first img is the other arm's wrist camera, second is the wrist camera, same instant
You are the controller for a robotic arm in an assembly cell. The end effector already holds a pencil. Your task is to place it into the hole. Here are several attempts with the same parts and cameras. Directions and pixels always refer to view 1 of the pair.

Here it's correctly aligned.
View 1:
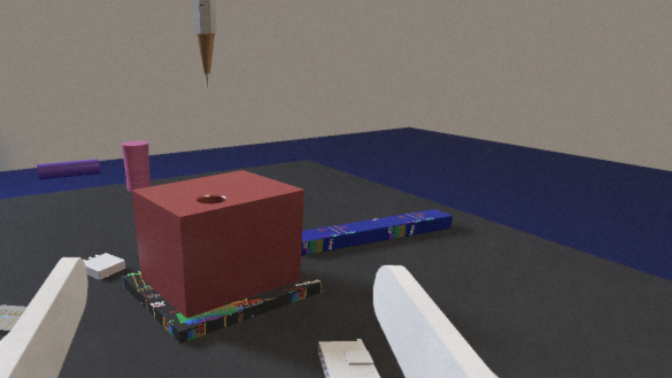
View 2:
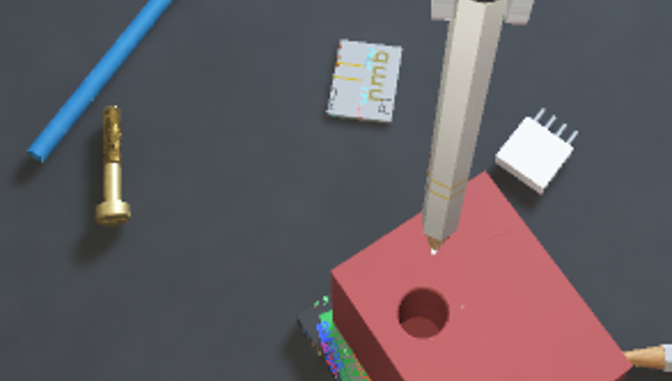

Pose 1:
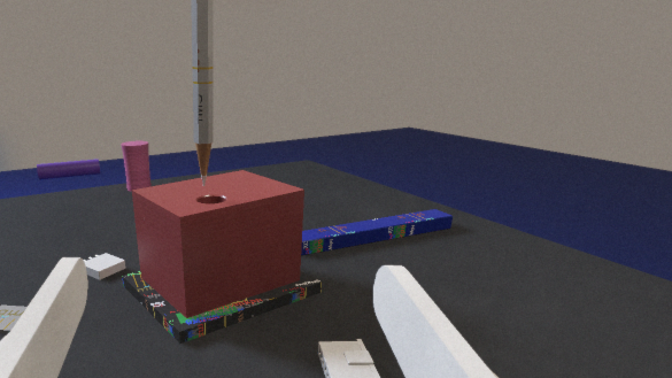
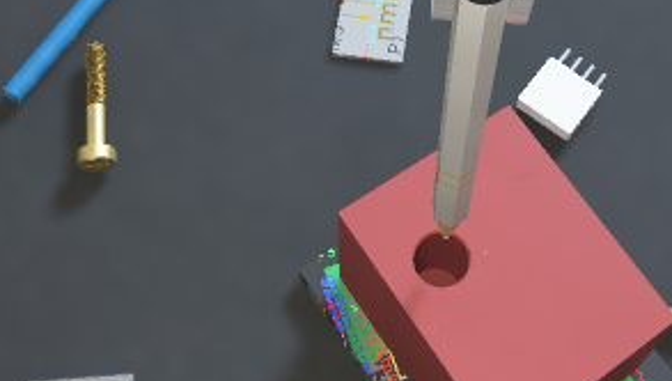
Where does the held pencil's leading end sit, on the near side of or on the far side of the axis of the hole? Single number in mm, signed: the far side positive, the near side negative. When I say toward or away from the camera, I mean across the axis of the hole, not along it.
0.9
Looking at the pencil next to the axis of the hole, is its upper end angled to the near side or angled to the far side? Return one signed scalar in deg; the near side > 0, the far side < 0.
1
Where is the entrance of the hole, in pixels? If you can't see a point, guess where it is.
(211, 199)

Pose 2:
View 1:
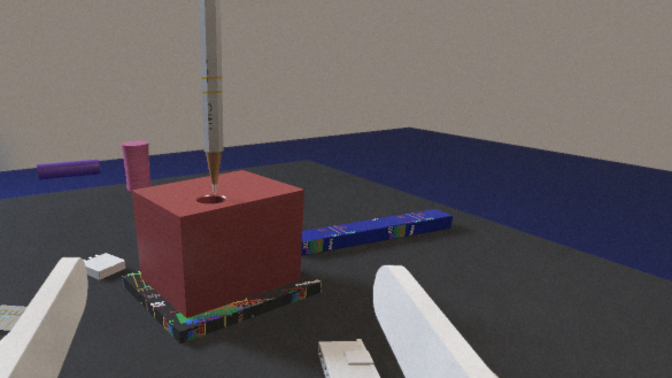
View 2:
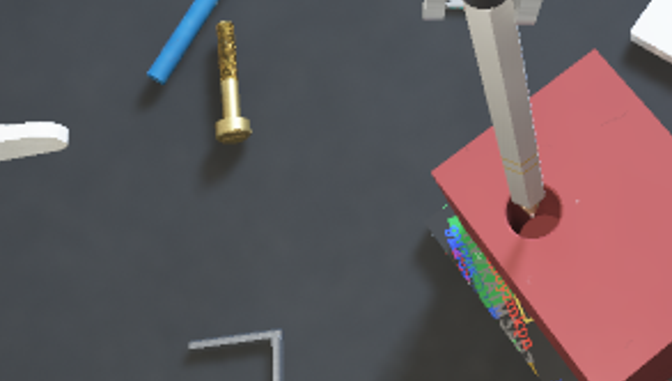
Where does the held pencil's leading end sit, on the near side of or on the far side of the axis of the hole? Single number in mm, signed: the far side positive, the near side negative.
-0.1
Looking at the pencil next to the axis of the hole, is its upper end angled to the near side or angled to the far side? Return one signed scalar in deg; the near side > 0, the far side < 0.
-3
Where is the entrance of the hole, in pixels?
(211, 199)

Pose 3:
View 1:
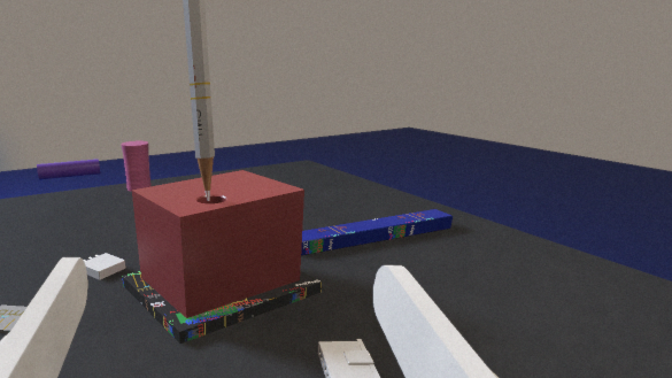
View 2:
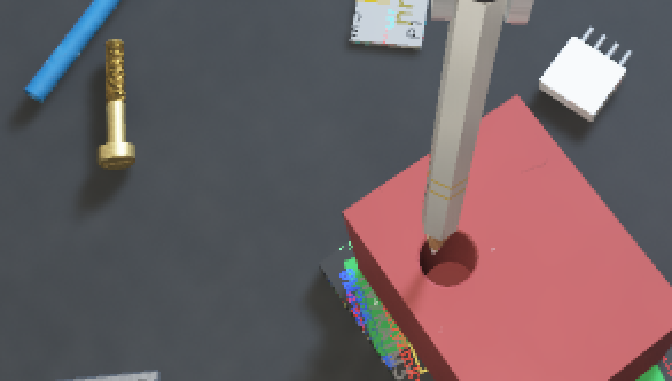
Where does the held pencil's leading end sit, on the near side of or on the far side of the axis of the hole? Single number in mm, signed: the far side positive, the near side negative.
-3.5
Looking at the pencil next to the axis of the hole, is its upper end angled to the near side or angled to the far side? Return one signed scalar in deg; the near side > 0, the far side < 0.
-5
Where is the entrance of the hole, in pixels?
(211, 199)

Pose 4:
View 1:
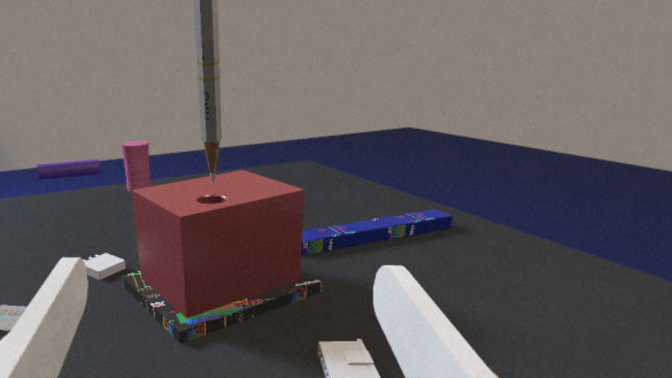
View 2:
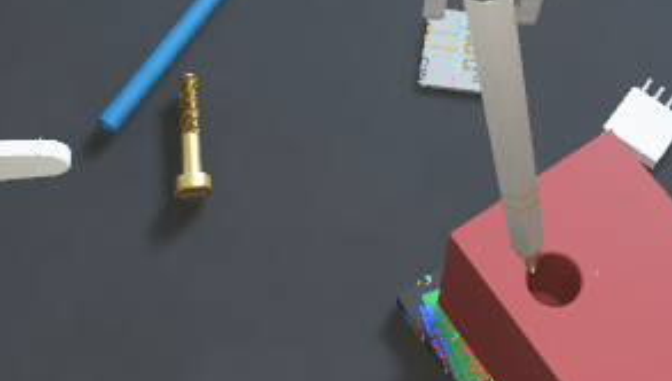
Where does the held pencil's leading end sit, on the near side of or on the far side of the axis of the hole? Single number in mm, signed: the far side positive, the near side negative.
-7.3
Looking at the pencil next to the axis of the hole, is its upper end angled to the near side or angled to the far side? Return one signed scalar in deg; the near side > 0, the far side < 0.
11
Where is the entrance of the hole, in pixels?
(211, 199)

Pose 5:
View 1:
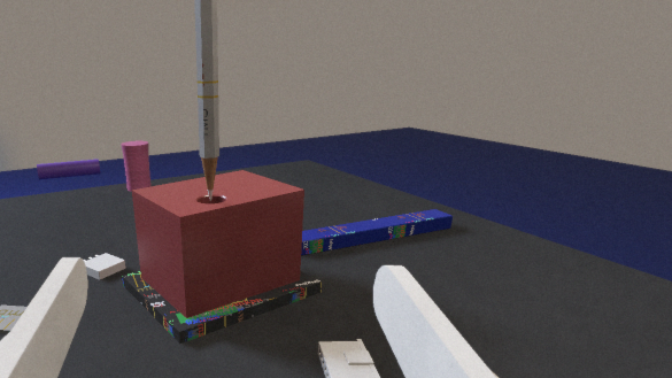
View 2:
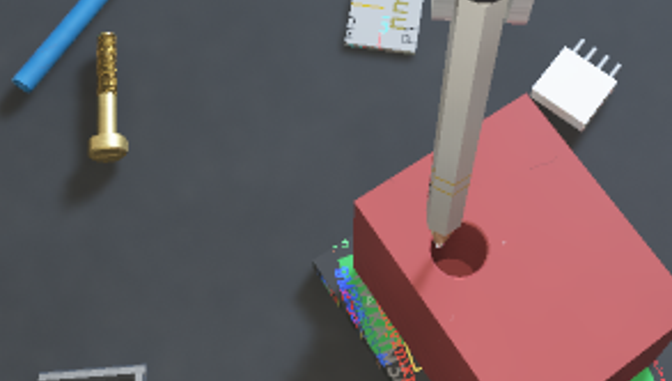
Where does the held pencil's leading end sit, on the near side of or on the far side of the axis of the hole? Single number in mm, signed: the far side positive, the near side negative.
-5.4
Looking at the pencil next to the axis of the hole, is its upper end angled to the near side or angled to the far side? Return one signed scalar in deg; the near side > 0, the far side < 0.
1
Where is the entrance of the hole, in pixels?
(211, 199)
